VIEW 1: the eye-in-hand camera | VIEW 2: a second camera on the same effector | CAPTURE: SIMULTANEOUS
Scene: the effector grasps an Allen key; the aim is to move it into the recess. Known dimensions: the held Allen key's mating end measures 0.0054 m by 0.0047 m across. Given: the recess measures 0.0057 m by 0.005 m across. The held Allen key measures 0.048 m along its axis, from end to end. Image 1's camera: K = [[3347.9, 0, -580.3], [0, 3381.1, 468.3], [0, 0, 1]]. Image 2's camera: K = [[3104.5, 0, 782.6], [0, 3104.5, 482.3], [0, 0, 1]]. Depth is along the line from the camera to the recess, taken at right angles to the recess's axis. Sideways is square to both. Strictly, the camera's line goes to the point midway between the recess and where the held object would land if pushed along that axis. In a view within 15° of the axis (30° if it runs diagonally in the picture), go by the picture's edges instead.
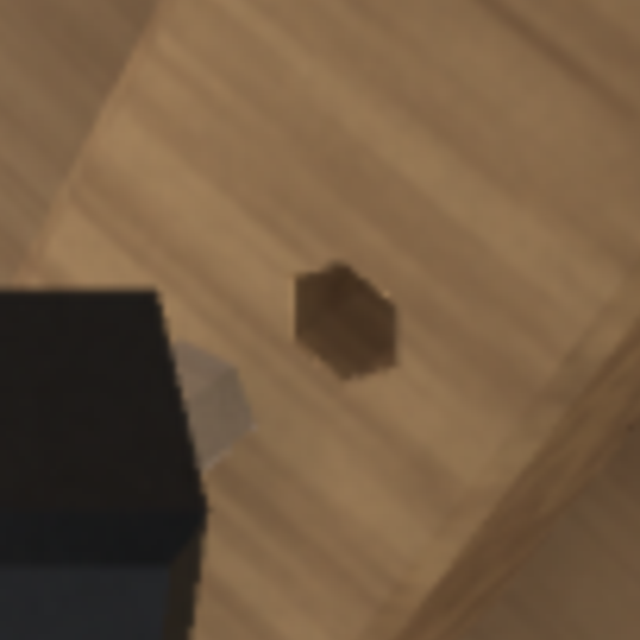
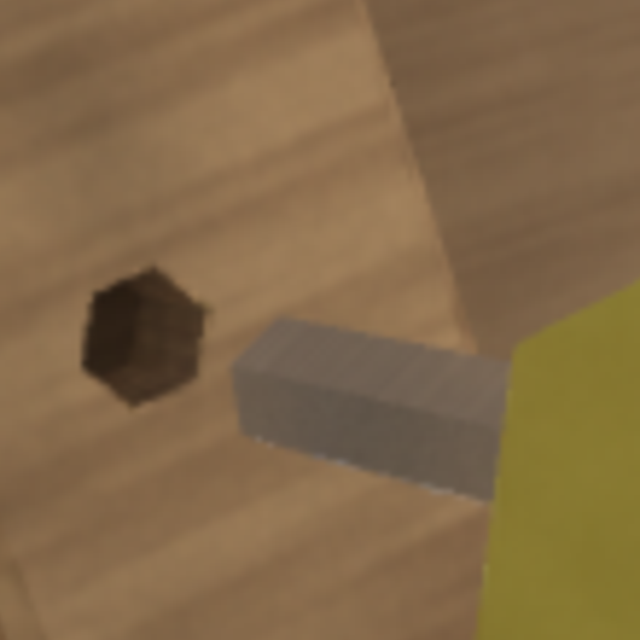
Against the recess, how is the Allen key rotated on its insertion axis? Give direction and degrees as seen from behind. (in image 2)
Anticlockwise 20°
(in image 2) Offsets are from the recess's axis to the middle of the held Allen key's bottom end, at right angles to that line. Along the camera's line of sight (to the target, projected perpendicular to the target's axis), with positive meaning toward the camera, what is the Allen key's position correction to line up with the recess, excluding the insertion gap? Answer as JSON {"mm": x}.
{"mm": 1.3}
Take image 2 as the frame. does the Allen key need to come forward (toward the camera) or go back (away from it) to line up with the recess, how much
forward, 1.3 mm
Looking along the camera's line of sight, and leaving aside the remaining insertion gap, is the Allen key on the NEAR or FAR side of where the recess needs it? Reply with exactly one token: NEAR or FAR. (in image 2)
FAR
